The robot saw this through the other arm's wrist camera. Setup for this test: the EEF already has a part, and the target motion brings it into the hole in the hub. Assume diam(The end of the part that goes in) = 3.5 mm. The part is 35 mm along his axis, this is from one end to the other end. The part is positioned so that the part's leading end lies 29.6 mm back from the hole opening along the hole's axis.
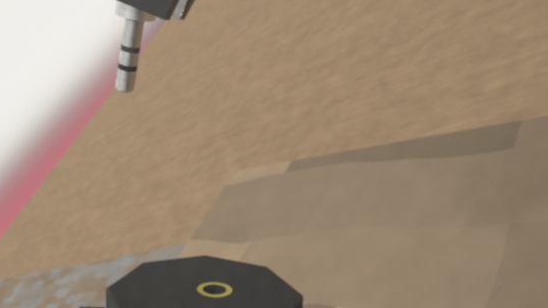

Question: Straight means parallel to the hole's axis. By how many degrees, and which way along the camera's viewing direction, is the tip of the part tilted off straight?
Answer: 10° away from the camera
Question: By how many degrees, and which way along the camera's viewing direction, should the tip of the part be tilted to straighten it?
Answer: 10° toward the camera
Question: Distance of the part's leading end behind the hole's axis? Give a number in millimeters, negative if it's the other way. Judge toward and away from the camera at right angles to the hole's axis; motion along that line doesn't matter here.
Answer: 23
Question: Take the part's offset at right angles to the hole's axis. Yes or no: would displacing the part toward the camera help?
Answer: Yes
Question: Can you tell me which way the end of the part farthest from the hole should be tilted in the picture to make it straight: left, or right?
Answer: Left
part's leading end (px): (124, 90)
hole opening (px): (214, 289)
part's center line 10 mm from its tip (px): (132, 38)
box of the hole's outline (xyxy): [202, 284, 226, 294]
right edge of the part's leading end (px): (130, 91)
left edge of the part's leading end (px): (117, 89)
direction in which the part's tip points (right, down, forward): [-0.17, 0.91, 0.38]
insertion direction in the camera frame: [-0.02, 0.97, 0.22]
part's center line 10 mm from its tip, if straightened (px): (124, 36)
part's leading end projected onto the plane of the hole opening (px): (124, 239)
